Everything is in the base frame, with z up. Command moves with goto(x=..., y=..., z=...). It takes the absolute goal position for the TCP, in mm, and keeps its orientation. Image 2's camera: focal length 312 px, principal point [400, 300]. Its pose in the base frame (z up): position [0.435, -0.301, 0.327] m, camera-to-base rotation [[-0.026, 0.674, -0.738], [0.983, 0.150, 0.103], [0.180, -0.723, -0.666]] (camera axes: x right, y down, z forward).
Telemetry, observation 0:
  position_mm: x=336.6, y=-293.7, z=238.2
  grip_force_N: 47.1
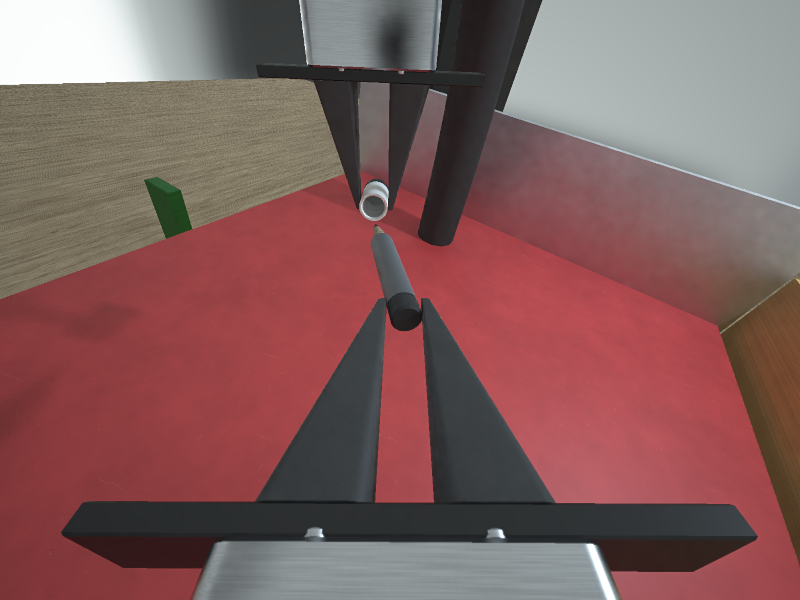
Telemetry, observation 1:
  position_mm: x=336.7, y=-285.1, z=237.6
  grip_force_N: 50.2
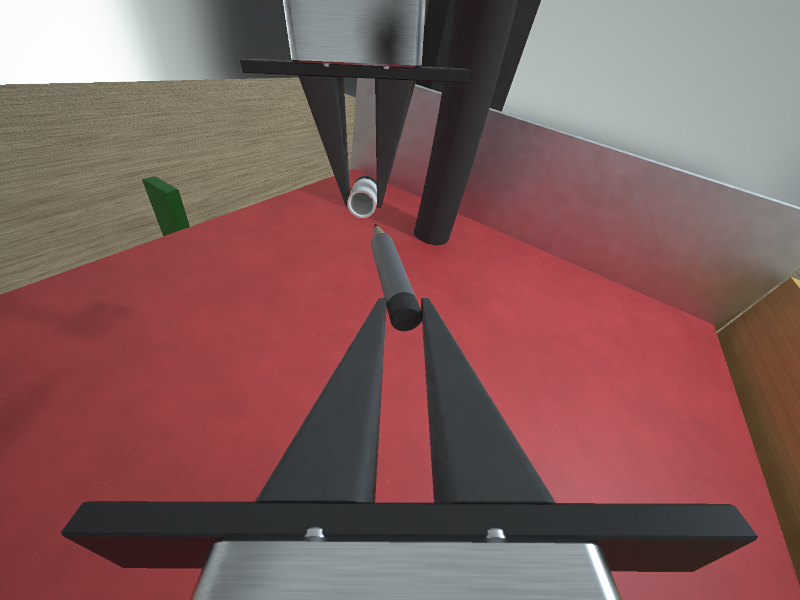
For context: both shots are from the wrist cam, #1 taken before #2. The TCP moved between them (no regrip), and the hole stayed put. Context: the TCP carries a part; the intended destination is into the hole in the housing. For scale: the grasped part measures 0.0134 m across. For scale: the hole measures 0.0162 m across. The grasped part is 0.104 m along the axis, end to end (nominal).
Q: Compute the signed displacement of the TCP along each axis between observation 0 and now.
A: x=0.1, y=8.6, z=-0.6

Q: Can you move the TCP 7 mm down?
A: goto(x=336.7, y=-285.1, z=230.6)
